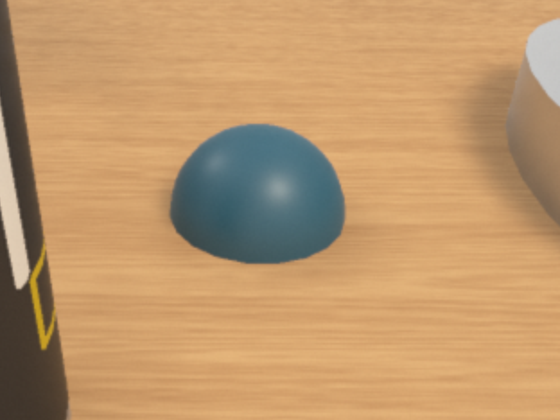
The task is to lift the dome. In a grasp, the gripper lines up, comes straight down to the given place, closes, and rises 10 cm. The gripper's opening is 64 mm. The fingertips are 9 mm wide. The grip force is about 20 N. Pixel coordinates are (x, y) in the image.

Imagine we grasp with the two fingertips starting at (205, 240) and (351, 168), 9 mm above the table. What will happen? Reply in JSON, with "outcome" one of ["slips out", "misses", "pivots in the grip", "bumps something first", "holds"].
{"outcome": "holds"}
